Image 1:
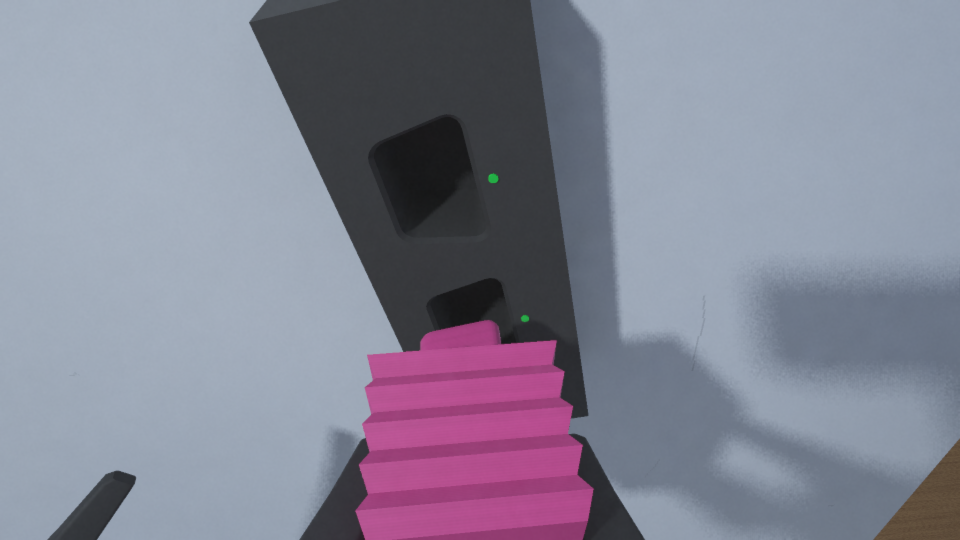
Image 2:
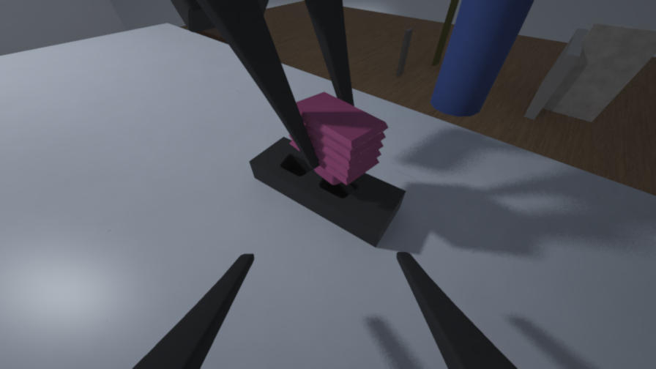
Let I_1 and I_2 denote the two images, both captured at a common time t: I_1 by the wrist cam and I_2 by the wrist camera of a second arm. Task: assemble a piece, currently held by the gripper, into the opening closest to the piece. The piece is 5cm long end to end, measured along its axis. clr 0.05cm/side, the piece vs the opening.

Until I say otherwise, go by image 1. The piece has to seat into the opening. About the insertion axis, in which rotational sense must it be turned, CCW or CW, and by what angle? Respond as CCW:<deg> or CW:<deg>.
CCW:11
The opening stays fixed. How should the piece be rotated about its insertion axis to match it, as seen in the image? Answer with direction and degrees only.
counterclockwise 11 degrees
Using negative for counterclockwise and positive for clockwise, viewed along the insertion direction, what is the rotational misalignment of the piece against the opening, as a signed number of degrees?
+11°
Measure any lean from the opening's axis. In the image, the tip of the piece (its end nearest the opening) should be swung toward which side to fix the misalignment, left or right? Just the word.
right
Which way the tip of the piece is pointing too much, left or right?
It points too much to the left.
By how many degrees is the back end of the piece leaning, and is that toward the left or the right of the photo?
3°, toward the right.
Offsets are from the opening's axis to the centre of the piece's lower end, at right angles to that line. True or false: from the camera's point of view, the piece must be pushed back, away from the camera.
True
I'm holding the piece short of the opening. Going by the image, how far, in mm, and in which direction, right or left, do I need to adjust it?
3.6 mm, right
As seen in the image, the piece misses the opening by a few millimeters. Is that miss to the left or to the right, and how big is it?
To the left, 3.6 mm
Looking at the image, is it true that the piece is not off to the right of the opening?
Yes
